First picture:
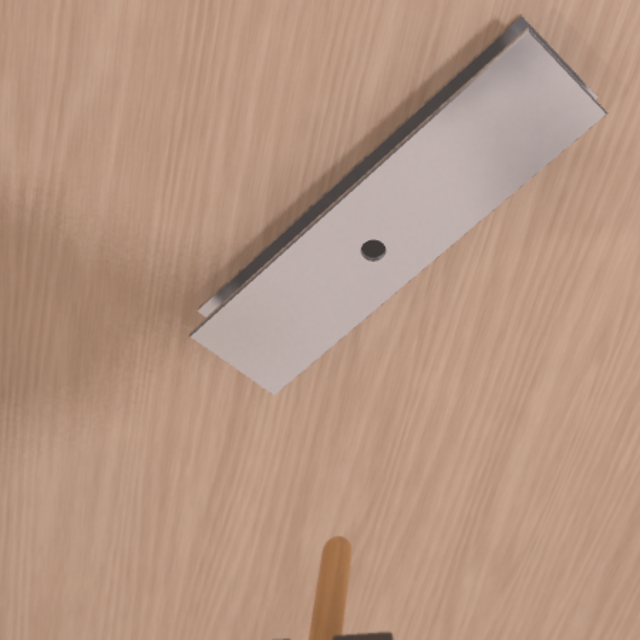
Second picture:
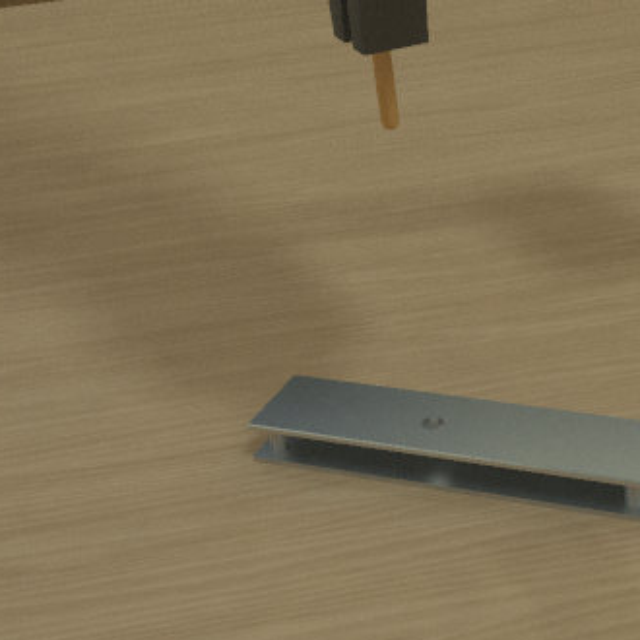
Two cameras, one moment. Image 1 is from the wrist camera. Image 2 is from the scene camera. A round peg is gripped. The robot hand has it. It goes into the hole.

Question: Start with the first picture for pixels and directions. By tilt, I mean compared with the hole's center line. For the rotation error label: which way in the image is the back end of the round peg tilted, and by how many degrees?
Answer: Left, 3°
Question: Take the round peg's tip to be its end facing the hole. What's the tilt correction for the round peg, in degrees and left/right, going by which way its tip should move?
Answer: 3° left
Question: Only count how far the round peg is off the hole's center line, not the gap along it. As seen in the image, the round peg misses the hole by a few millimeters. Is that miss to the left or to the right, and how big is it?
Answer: To the left, 3.2 mm
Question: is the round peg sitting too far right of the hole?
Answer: no
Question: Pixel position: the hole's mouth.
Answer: [373, 250]
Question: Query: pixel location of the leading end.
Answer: [338, 540]
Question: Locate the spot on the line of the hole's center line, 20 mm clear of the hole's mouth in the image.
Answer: [371, 303]
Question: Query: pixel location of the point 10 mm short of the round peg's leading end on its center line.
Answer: [329, 605]
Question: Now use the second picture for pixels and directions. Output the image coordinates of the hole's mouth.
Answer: [432, 423]
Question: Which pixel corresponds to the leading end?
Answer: [391, 129]
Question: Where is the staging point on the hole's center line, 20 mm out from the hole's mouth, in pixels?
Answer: [424, 353]
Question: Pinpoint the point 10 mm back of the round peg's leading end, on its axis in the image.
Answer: [385, 84]
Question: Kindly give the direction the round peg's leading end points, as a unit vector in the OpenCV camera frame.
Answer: [0.10, 0.86, 0.50]
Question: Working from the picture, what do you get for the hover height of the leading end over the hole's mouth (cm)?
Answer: 7.56 cm
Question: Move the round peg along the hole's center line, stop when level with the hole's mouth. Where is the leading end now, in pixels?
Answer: [424, 418]
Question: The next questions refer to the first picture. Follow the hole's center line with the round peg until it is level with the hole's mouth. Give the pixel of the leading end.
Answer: [359, 253]
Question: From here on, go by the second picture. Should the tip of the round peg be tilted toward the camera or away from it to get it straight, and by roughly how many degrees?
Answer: Away from the camera, 3°
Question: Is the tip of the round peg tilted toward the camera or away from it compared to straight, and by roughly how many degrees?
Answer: Toward the camera, 3°
